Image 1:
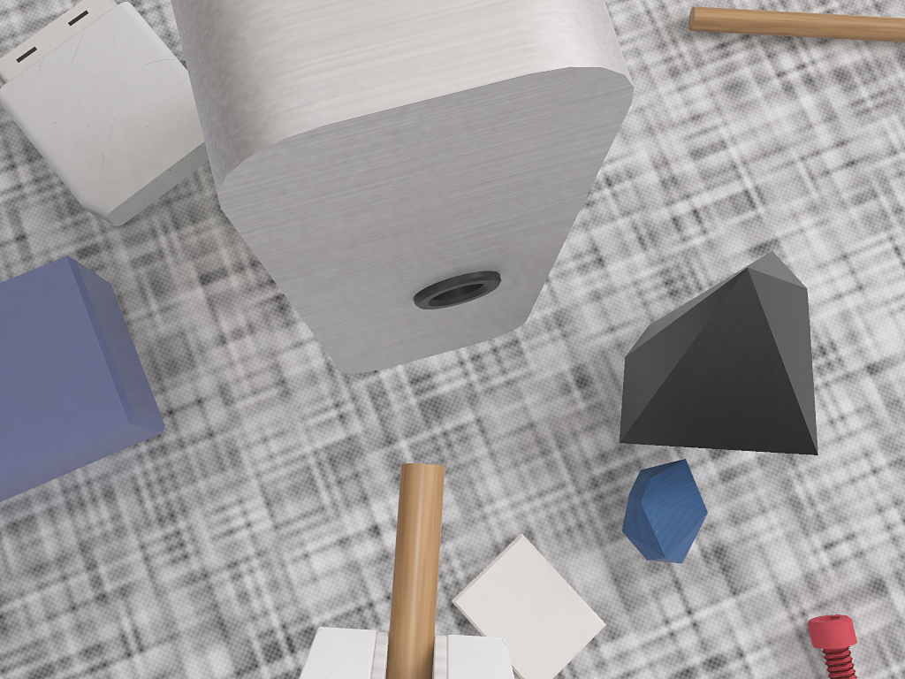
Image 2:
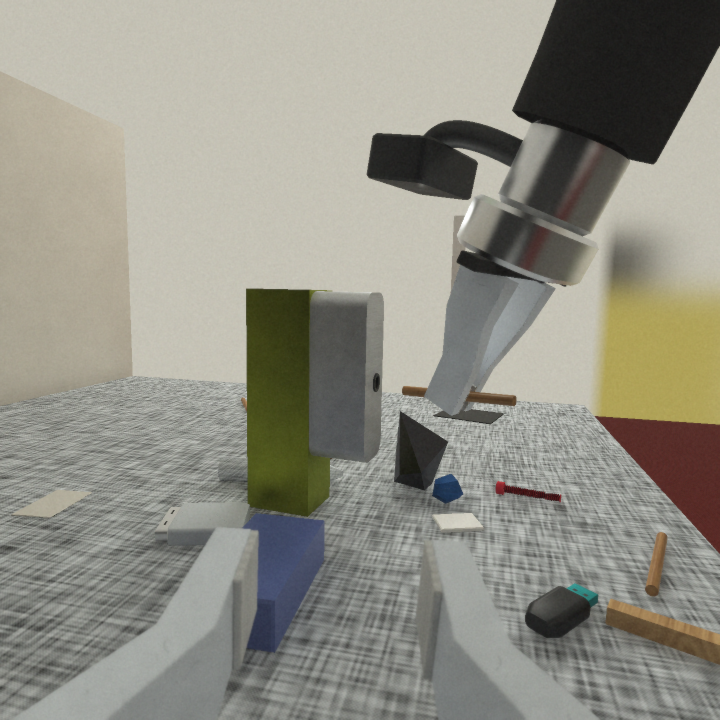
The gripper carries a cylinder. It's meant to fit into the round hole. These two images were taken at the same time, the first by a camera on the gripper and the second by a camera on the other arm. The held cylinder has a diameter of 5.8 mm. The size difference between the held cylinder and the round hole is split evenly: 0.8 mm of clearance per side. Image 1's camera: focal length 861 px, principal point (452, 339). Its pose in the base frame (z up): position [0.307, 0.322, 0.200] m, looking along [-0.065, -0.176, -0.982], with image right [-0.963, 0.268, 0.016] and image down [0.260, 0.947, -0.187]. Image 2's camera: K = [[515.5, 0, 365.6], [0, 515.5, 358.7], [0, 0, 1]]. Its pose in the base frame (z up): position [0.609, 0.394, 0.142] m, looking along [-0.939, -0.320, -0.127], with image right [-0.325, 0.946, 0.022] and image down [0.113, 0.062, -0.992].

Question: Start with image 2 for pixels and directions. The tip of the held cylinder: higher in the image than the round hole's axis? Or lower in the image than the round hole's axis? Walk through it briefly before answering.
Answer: Leading end at (404, 390), round hole at (377, 382)
Gap along the axis ≈ 20.9 mm
Pushed straight in, it lands at (372, 387)
Its miss has a component of 5.6 px down in the image
Scale that way ≈ 1.58 px/mm
Offset = 5.6 / 1.58 = 3.5 mm
Final answer: lower
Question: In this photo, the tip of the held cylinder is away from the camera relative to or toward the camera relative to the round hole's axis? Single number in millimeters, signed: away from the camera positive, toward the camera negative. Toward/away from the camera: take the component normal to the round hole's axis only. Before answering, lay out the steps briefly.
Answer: Image 2: leading end at (404, 390), round hole at (377, 382)
Image 1: leading end at (423, 466), round hole at (458, 295)
Let g be the gap along the axis, d the offset away from image 2's camera, and s the offset downward in image 2
s ≈ 3.6 mm
In image 2 it looks 16.9 mm out along the axis: 0.96 g + 0.3 d = 16.9
In image 1 it looks -10.9 mm across the axis (right is positive): 0.96 d - 0.27 s = -10.9
Solving: g = 20.8 mm, d = -10.3 mm
Final answer: -10.3
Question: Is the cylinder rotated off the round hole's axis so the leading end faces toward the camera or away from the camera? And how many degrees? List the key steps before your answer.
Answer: If it were straight, the cylinder would be seen about 76° from end-on
It's seen about 57° from end-on
Its tail end leans 76 - 57 = 19° toward the camera, so its leading end points away from the camera
Final answer: away, 19°
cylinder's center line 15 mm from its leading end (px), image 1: (415, 582)
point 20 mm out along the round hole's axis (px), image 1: (499, 436)
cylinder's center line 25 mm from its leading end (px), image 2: (440, 393)
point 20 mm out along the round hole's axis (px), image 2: (407, 385)
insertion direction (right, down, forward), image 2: [-0.95, -0.06, 0.32]
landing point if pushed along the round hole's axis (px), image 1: (383, 318)
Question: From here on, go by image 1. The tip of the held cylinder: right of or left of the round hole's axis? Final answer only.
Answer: left
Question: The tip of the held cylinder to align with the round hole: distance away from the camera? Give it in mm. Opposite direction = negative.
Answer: -1.2
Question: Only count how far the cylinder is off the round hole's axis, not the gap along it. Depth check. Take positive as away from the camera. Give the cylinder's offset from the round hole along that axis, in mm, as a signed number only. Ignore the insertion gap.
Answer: +1.2
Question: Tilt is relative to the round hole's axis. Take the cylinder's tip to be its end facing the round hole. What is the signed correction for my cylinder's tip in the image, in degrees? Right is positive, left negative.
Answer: -19°
